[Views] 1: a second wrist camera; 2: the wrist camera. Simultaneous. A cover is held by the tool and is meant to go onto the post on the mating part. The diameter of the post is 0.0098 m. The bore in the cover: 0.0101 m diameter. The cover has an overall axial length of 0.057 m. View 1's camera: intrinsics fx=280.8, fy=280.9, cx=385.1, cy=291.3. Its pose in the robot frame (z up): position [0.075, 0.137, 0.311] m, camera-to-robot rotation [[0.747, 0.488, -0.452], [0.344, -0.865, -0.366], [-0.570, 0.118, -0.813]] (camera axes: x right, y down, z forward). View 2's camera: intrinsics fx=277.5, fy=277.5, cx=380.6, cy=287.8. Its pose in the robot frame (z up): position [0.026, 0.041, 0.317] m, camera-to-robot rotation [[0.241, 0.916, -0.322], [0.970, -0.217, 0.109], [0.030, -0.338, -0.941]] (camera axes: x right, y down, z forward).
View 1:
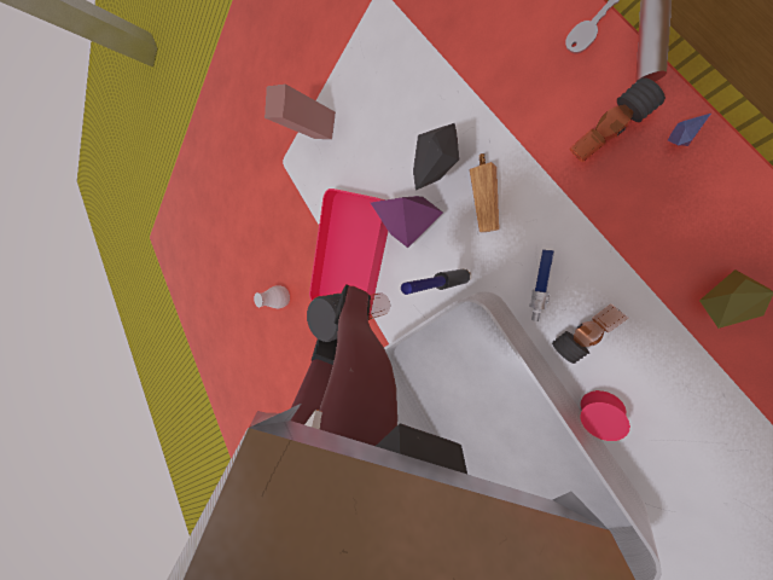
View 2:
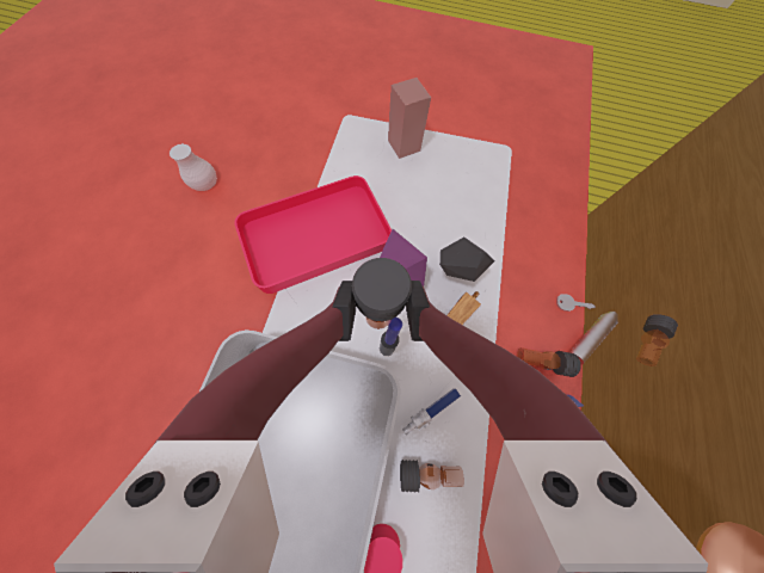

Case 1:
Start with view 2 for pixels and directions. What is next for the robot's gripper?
Shift the cover 12 mm right. Then guide it straight on.
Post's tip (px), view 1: (405, 288)
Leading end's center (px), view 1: (381, 304)
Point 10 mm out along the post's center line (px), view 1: (398, 289)
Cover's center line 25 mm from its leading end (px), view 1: (358, 309)
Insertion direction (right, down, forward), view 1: [0.57, -0.12, 0.81]
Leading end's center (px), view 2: (378, 316)
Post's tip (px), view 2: (395, 324)
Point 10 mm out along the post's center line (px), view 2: (397, 320)
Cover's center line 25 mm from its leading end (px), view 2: (379, 304)
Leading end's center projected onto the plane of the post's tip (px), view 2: (377, 323)
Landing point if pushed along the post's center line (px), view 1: (397, 299)
